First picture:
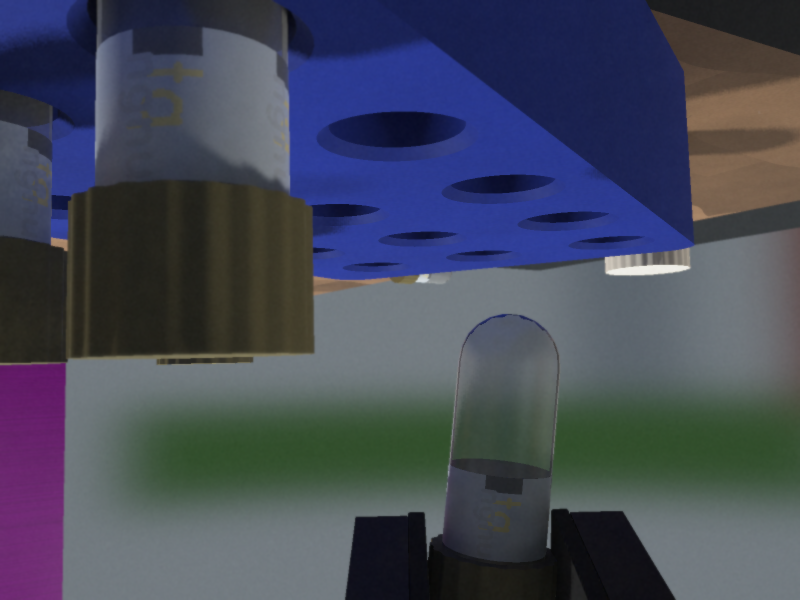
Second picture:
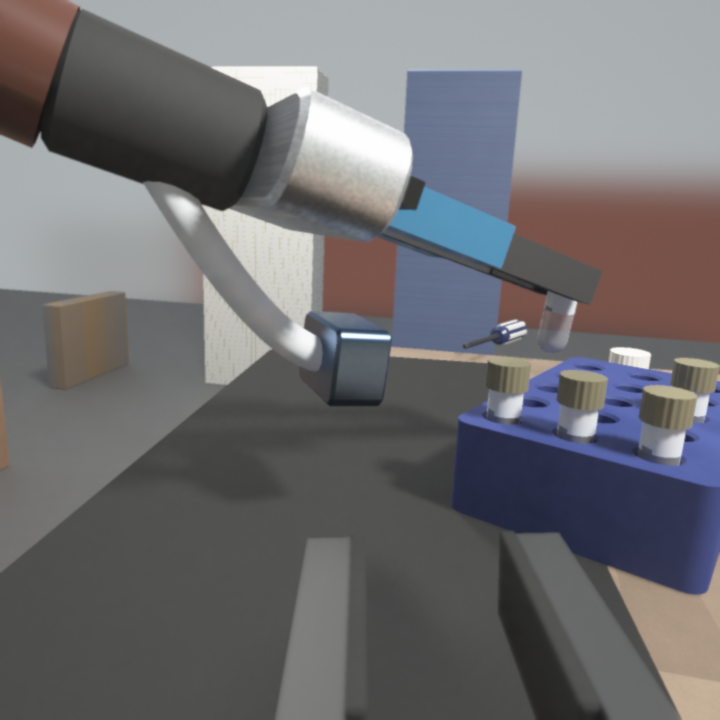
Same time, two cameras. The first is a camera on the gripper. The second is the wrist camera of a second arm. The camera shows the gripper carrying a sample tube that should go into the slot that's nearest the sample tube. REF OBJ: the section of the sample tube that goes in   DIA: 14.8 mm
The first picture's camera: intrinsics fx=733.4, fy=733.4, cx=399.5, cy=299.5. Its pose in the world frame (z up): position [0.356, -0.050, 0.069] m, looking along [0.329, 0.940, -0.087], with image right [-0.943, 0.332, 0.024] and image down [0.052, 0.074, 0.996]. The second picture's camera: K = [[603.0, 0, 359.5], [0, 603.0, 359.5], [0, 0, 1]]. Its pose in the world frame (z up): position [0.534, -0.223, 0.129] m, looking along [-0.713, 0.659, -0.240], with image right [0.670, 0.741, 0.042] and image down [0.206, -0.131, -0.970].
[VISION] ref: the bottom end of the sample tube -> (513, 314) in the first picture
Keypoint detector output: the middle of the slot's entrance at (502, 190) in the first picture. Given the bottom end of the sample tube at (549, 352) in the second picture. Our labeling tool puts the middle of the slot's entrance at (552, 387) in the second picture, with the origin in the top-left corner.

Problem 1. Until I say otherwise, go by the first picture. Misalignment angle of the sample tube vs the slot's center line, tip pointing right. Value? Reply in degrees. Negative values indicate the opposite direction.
7

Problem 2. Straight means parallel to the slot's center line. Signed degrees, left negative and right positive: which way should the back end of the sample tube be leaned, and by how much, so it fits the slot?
+7°

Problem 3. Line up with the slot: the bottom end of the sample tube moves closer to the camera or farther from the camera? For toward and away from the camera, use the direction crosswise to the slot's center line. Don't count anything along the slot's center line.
Farther

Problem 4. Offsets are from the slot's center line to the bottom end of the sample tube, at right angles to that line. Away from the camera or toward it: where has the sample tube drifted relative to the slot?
Toward it

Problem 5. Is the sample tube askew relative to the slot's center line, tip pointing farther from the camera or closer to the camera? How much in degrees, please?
1° closer
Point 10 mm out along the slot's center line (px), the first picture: (505, 253)
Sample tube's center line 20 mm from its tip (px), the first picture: (501, 451)
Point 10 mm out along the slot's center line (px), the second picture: (555, 369)
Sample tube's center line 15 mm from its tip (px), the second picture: (555, 324)
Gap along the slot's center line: 20 mm
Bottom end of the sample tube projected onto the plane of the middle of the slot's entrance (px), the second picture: (544, 388)
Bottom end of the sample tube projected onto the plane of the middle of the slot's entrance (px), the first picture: (508, 182)
